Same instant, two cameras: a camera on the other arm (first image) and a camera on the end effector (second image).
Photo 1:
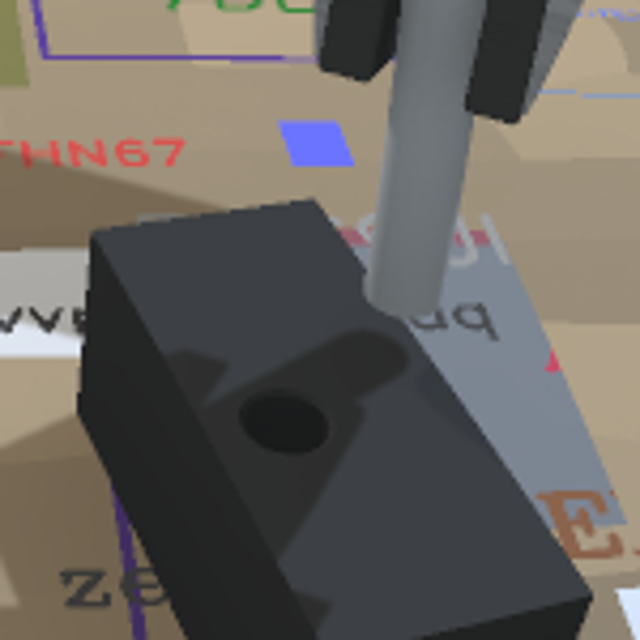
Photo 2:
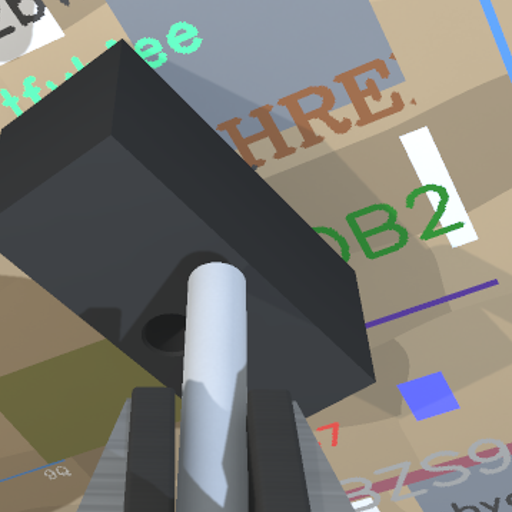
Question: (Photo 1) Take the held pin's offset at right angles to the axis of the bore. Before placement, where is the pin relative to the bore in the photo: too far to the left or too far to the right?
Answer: It's too far to the right.
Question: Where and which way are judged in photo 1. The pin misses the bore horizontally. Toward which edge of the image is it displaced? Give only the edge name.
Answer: right
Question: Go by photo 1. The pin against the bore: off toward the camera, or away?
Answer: away
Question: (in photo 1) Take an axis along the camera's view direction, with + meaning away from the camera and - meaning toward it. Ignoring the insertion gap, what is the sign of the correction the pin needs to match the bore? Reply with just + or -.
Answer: -
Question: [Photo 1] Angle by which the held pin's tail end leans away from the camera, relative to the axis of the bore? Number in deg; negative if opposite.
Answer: -0.9
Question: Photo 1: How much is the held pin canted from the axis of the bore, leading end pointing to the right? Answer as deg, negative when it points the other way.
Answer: 2.1
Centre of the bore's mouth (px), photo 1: [287, 420]
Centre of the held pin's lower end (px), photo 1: [403, 293]
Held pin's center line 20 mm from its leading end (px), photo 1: [422, 176]
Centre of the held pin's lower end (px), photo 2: [217, 283]
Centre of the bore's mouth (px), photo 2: [171, 335]
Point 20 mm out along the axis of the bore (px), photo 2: [169, 407]
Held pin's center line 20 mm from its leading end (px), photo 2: [215, 361]
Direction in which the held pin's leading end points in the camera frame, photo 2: [0.05, -0.59, 0.81]
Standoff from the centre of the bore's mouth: 0.86 cm
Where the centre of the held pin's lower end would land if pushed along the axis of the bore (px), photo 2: [216, 254]
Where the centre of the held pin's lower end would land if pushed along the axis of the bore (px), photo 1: [393, 340]
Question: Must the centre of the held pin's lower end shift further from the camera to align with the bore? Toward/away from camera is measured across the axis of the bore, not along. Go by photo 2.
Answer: Yes
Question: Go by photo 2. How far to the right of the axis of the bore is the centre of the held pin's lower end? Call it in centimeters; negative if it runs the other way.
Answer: 0.95
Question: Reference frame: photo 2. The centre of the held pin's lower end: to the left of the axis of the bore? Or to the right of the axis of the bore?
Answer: Right
